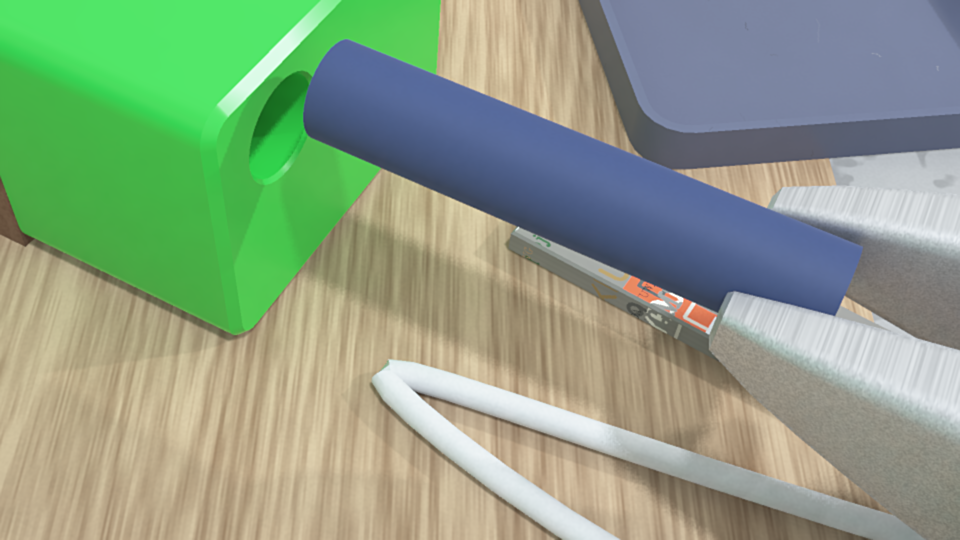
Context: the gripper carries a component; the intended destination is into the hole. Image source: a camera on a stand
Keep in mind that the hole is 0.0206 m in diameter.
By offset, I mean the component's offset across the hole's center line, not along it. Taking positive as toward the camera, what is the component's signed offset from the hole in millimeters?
+8.8 mm
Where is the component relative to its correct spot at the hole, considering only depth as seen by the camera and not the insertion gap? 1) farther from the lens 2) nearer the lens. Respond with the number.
2
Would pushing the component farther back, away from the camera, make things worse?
No
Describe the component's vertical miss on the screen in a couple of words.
Too far up
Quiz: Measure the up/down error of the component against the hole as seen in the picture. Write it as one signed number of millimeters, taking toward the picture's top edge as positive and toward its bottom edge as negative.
+9.6 mm
